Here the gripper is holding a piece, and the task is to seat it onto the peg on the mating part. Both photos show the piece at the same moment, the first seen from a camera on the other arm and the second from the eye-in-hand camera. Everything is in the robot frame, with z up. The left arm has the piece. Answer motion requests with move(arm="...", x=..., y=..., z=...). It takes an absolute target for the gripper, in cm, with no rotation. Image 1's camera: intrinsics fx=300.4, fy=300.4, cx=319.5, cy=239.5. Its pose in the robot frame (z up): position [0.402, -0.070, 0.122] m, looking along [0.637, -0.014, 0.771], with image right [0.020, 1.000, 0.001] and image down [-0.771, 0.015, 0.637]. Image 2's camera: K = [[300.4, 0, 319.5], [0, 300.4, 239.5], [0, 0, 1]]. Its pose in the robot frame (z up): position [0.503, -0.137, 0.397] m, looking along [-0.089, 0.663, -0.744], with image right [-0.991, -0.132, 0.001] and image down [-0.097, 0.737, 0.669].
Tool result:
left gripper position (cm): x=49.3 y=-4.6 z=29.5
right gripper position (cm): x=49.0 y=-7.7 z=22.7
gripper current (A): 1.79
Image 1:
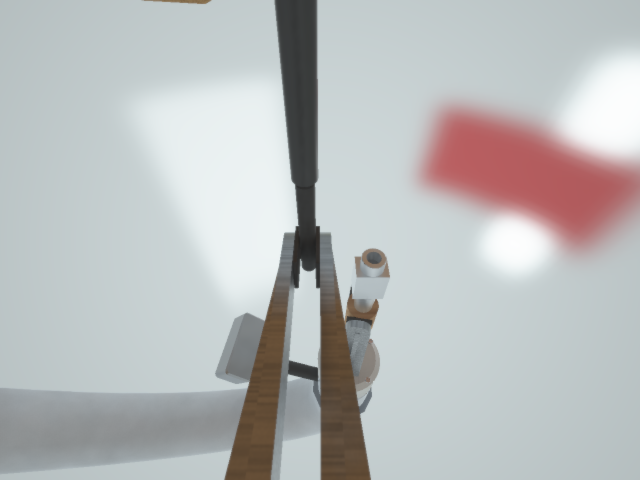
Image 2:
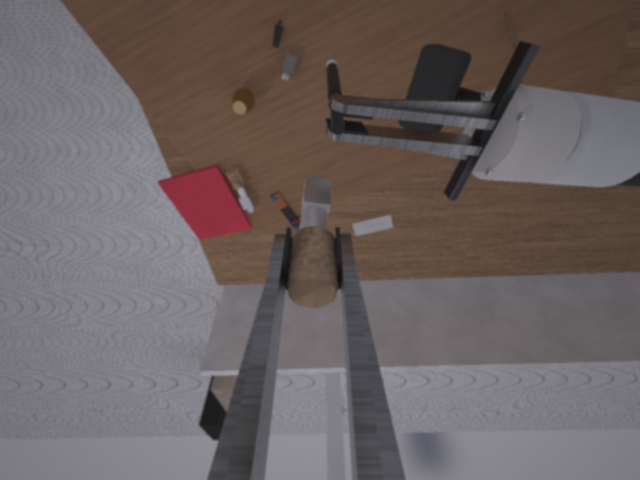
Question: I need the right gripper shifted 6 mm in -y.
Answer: move(arm="right", x=49.0, y=-8.3, z=22.7)
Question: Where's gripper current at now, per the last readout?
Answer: 1.79 A
